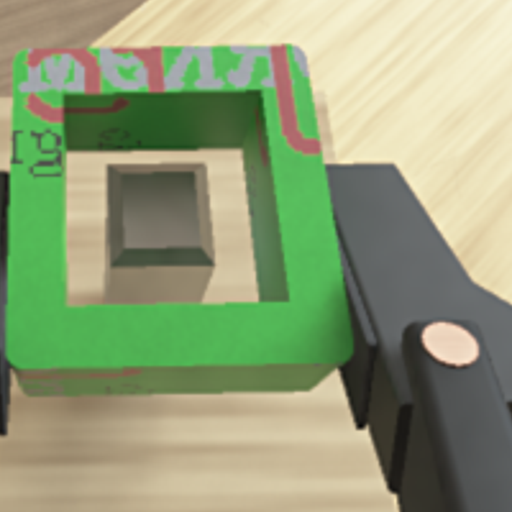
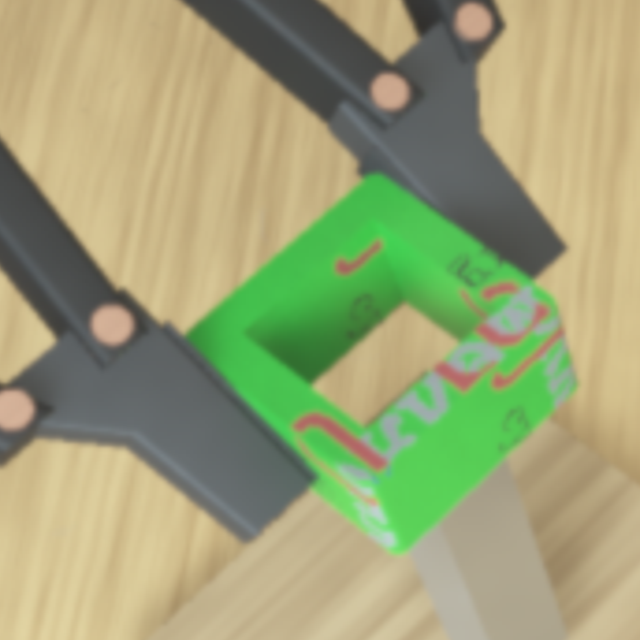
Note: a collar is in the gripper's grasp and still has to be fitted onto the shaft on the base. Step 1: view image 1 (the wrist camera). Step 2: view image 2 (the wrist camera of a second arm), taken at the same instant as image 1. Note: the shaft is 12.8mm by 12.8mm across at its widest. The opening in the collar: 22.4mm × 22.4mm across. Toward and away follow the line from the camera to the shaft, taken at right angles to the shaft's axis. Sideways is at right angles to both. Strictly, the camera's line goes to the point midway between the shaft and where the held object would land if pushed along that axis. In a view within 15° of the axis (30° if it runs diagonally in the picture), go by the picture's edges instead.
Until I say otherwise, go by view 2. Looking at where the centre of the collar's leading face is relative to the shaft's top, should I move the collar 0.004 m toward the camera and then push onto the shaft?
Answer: Yes. It's already straight, so go ahead.
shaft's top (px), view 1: (160, 209)
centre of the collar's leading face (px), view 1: (159, 240)
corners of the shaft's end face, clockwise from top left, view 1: (121, 172), (194, 171), (201, 246), (124, 248)
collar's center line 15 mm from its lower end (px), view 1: (166, 201)
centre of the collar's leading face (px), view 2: (403, 401)
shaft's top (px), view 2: (421, 419)
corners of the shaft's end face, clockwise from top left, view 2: (371, 424), (422, 377), (472, 415), (421, 463)
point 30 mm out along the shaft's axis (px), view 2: (368, 285)
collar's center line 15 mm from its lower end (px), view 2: (376, 337)
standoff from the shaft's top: 0.000 m
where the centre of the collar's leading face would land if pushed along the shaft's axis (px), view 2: (403, 402)
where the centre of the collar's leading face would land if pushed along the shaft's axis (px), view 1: (159, 241)

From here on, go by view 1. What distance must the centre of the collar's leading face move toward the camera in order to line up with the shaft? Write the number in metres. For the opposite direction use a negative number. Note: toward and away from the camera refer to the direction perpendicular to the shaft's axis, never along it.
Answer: -0.004

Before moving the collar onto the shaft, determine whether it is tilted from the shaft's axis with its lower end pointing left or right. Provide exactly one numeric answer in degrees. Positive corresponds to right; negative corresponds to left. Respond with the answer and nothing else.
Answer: 0
